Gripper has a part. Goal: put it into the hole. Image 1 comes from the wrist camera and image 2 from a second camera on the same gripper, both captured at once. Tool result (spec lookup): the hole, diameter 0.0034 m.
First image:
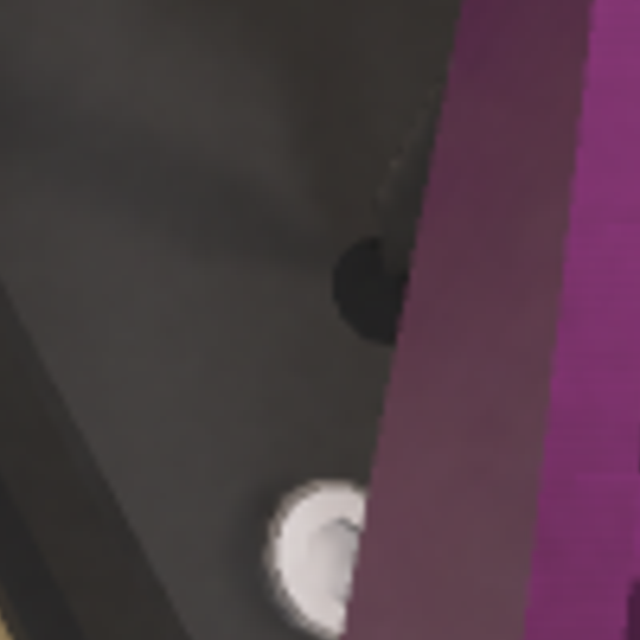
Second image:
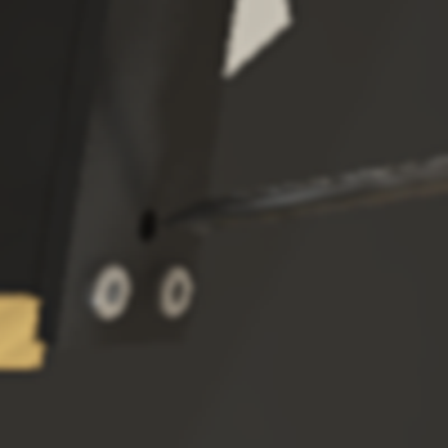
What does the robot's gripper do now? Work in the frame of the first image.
Swing the part's back end 18 degrees down in the image, pivoting on its tip. Move the part 1 mm down in the image. Then guide it straight in.
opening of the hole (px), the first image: (381, 290)
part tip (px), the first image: (391, 268)
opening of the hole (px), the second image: (147, 226)
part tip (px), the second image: (162, 222)
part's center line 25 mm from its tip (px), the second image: (408, 181)
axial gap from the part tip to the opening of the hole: 1 mm
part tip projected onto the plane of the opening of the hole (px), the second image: (150, 220)
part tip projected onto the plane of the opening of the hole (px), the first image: (378, 271)
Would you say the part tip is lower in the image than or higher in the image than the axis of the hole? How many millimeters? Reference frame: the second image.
higher, 1 mm
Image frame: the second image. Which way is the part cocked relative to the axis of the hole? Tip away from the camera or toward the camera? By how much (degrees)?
toward, 5 degrees
